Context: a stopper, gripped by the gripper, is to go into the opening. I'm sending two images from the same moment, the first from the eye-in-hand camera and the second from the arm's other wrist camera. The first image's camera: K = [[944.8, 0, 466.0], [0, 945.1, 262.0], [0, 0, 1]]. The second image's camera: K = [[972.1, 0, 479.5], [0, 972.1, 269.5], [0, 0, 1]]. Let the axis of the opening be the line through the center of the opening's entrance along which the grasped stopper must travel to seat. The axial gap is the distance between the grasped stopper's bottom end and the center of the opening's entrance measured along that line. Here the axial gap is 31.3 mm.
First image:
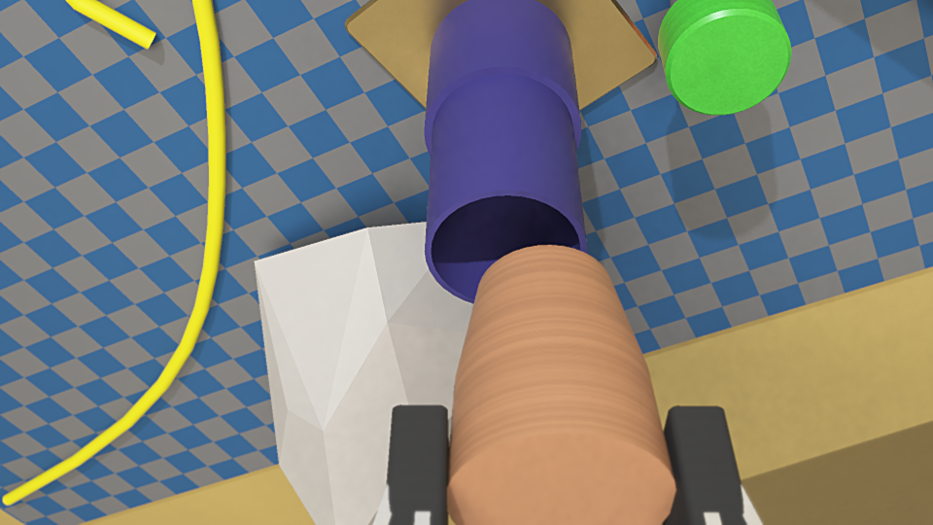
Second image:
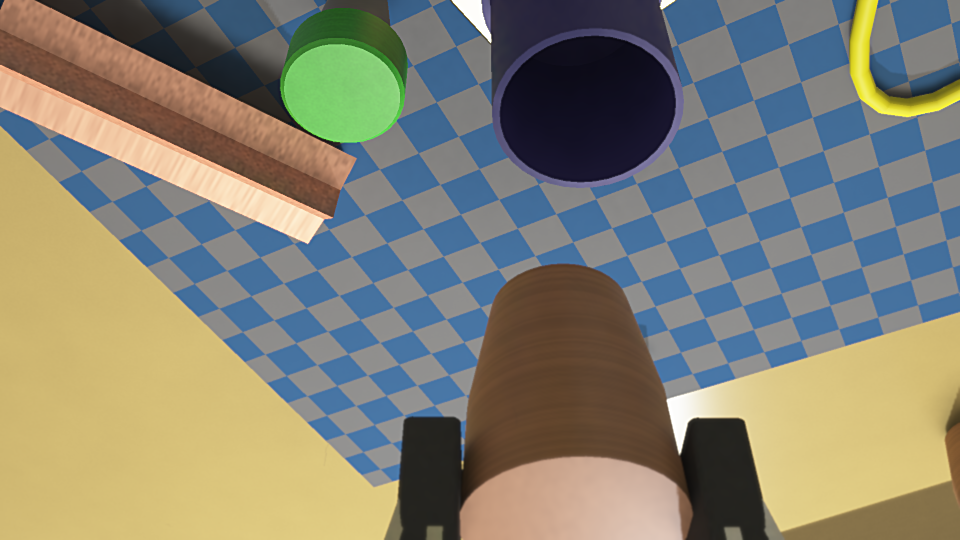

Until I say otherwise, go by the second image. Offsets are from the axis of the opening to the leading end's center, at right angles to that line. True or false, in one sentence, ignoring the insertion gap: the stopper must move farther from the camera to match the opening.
False, it must not move farther from the camera.
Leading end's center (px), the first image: (544, 294)
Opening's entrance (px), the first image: (505, 252)
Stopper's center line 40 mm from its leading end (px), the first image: (559, 492)
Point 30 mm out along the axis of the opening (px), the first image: (508, 360)
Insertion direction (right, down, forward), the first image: [0.01, -0.69, 0.72]
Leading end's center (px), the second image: (559, 313)
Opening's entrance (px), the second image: (587, 113)
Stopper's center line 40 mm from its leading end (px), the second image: (574, 516)
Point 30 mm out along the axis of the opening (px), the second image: (602, 222)
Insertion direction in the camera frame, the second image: [0.00, -0.69, 0.72]
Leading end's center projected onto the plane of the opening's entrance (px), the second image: (550, 197)
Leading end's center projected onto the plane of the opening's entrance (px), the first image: (537, 181)

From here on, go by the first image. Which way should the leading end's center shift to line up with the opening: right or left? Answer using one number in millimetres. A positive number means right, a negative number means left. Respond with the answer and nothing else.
-7.2

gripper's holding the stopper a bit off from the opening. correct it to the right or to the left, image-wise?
to the left

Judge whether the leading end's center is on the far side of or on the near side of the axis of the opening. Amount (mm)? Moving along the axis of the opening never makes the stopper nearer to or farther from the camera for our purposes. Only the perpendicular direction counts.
Near side, 19.2 mm

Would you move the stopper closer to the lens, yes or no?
No
